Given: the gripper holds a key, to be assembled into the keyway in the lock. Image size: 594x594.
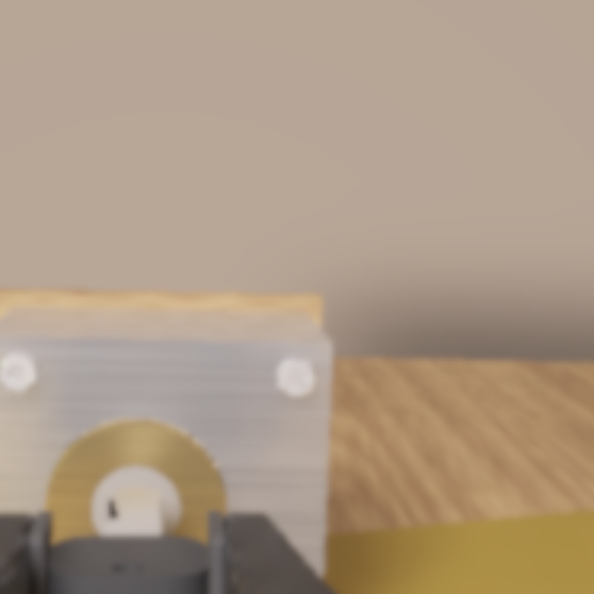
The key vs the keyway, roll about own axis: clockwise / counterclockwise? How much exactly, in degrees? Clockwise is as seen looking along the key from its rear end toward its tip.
1.1° counterclockwise
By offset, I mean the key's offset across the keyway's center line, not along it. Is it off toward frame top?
Yes
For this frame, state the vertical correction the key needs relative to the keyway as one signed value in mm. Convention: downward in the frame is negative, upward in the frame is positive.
-5 mm
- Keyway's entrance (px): (136, 509)
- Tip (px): (135, 495)
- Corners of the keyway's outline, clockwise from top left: (108, 499), (163, 500), (163, 520), (108, 519)
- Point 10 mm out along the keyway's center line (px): (134, 525)
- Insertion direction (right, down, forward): [0.00, -0.20, 0.98]
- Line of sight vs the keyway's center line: 13.5°
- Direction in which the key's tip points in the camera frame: [0.00, -0.20, 0.98]
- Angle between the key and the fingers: 0.0°
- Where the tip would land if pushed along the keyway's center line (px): (136, 481)
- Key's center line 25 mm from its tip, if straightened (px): (131, 536)
